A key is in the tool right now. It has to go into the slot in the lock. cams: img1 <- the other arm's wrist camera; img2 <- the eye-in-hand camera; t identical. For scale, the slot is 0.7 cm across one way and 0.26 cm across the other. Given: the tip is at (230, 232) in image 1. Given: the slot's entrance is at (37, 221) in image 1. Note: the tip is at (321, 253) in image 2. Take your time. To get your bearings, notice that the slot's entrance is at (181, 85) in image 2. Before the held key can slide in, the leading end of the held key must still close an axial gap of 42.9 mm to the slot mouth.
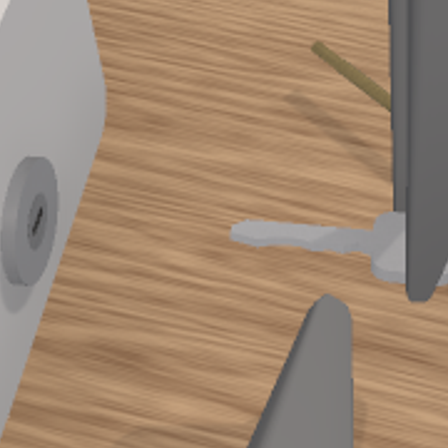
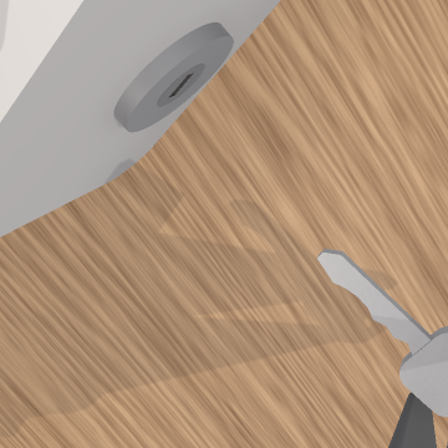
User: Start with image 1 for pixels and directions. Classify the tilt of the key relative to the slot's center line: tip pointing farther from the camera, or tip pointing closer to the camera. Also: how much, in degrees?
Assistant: closer, 5.3°
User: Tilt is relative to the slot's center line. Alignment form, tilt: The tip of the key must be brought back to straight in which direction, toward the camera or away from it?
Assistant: The tip must be brought back 5.3° away from the camera.
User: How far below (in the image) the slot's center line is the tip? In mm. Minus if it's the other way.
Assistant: -0.7
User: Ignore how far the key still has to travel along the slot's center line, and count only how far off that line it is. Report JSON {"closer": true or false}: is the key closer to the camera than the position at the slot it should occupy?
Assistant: {"closer": true}
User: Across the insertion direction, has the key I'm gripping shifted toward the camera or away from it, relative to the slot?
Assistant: It has shifted toward the camera.
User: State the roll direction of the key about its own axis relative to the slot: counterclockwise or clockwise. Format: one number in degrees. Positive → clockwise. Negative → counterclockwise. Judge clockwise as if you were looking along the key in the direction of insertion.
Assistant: 9.3
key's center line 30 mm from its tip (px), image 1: (369, 244)
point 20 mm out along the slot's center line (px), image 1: (128, 228)
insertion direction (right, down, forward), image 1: [-1.00, -0.07, 0.03]
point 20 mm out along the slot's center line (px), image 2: (251, 163)
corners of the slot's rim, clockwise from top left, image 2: (187, 74), (194, 72), (174, 95), (168, 97)
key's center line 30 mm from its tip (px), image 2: (419, 345)
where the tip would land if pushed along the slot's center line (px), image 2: (173, 90)
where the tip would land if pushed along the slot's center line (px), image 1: (34, 217)
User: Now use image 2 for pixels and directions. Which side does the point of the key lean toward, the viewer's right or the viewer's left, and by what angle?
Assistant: The viewer's left, 4.7°
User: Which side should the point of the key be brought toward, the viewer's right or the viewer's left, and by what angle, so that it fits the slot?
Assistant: The viewer's right, 4.7°
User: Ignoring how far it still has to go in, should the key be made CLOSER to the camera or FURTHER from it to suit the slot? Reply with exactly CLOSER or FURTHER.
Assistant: FURTHER
